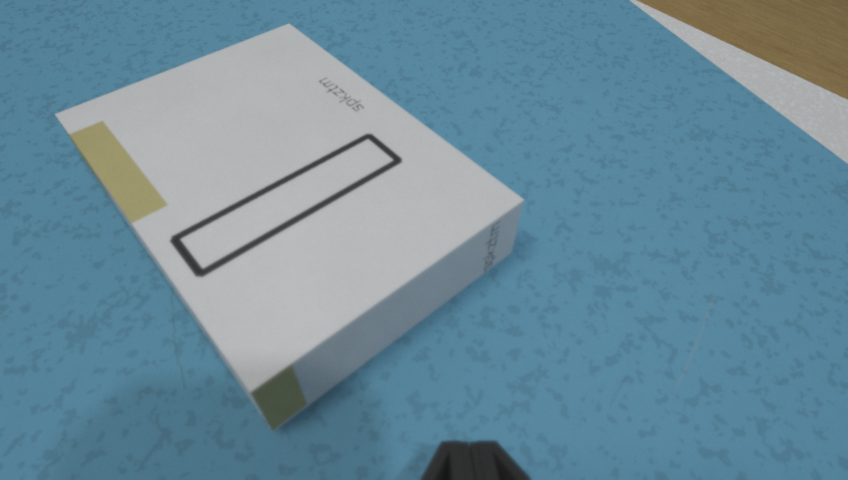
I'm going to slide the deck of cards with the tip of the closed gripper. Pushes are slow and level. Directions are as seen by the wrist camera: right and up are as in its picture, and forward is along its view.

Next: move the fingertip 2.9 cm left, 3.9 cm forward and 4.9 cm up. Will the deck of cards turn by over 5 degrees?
Yes.
